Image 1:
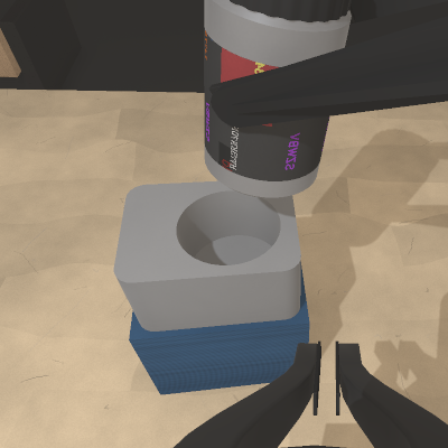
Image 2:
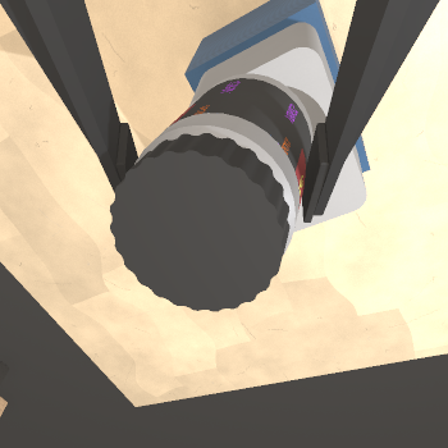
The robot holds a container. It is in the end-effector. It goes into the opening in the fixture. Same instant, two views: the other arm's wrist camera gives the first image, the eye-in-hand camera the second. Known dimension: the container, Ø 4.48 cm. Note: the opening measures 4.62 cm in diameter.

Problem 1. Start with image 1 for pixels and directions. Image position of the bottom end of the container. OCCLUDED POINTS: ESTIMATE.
(262, 165)
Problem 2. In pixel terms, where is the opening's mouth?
(229, 225)
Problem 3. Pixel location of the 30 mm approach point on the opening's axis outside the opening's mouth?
(220, 172)
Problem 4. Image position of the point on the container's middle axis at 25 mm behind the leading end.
(268, 108)
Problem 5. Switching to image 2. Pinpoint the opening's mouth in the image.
(275, 141)
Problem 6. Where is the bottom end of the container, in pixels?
(251, 140)
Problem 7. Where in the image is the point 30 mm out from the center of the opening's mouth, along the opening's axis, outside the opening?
(273, 175)
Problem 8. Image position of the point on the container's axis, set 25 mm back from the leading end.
(237, 165)
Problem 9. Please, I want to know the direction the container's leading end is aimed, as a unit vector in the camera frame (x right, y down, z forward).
[0.21, -0.60, 0.77]
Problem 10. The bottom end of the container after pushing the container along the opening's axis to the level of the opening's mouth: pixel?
(256, 107)
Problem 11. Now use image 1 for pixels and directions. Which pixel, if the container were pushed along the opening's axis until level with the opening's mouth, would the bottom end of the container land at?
(266, 220)
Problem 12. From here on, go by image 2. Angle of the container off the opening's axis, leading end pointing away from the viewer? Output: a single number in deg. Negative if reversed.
+6
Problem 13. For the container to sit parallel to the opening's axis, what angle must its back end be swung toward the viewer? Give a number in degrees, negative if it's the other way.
-6
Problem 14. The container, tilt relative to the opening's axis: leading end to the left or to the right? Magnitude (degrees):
7° right
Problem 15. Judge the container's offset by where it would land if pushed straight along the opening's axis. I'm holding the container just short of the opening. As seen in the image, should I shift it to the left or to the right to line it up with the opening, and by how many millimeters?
To the right, 9.6 mm
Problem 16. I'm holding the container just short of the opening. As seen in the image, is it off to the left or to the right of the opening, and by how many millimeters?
To the left, 9.6 mm
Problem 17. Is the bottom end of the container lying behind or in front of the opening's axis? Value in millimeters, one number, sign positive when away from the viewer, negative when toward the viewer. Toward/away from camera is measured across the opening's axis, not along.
-13.5
